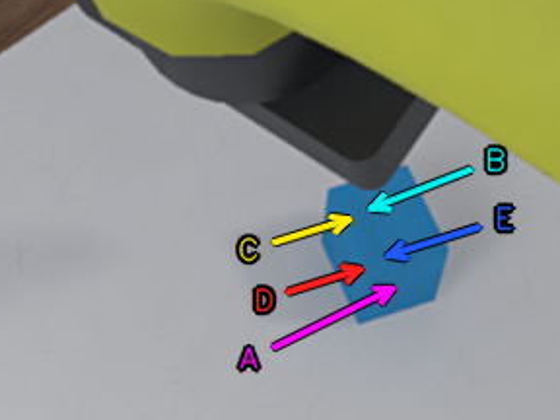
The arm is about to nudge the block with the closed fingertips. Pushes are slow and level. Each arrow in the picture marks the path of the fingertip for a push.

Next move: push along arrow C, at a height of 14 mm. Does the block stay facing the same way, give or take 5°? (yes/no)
no
